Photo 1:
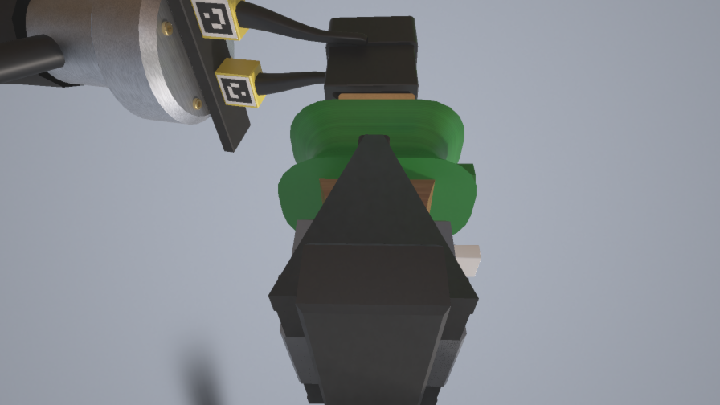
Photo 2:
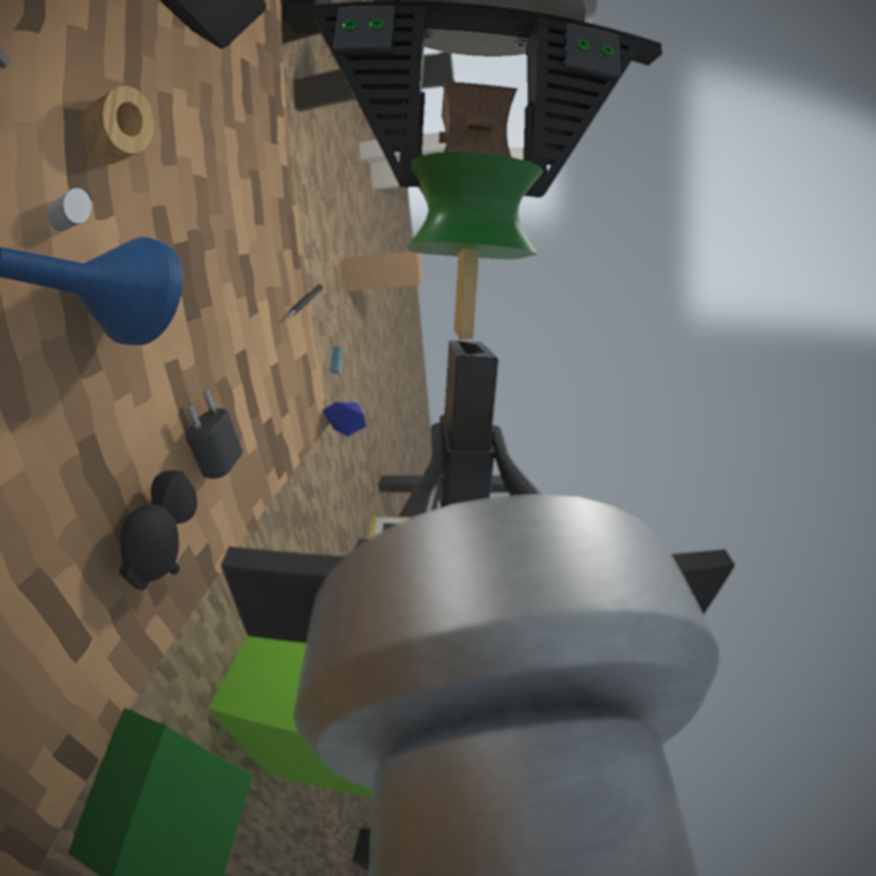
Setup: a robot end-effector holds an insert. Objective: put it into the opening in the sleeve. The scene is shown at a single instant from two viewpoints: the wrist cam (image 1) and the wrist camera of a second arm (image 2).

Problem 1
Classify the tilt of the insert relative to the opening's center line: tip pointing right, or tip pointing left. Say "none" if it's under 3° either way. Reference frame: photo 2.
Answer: none
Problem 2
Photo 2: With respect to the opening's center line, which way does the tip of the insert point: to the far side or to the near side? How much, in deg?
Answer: 0.0°
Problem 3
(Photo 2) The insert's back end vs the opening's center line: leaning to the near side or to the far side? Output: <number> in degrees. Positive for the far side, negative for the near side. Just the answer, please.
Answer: 0.0
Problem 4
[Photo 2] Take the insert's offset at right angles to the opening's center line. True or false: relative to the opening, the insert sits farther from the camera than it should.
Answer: True
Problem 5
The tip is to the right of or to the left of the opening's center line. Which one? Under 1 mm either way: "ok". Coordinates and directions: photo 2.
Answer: left
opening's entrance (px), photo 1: (371, 98)
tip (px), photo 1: (376, 98)
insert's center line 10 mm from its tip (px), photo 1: (376, 116)
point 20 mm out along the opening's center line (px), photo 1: (370, 134)
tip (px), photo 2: (463, 335)
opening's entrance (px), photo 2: (471, 347)
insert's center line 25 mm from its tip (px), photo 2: (468, 254)
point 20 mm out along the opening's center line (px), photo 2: (475, 282)
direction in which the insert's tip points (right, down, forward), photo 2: [-0.05, 0.94, 0.32]
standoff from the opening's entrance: 3 mm
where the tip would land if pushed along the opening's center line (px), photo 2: (462, 346)
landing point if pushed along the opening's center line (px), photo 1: (376, 93)
